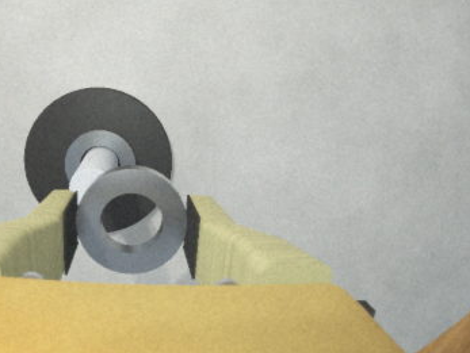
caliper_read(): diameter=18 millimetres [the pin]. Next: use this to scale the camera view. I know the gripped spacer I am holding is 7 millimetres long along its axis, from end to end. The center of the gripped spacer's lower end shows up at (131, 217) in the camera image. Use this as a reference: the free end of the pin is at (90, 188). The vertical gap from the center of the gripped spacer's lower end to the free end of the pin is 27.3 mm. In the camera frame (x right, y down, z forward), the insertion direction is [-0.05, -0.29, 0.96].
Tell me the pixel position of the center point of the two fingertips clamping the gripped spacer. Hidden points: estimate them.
(131, 220)

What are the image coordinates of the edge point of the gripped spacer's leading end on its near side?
(143, 166)

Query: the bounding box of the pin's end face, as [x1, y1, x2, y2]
[69, 167, 112, 209]

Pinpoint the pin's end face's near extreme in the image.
(94, 167)

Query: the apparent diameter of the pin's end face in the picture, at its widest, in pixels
44 px

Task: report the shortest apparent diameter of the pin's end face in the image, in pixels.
41 px

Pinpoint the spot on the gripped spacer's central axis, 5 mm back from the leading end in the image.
(131, 221)

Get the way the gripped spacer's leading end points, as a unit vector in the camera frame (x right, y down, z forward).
[-0.05, -0.25, 0.97]

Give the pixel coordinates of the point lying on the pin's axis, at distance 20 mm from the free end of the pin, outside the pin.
(84, 204)

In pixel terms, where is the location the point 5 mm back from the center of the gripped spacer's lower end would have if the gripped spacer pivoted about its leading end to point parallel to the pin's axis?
(131, 222)

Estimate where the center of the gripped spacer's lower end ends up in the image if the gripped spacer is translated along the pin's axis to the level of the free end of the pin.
(132, 194)

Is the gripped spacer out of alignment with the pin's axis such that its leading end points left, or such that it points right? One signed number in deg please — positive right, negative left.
0
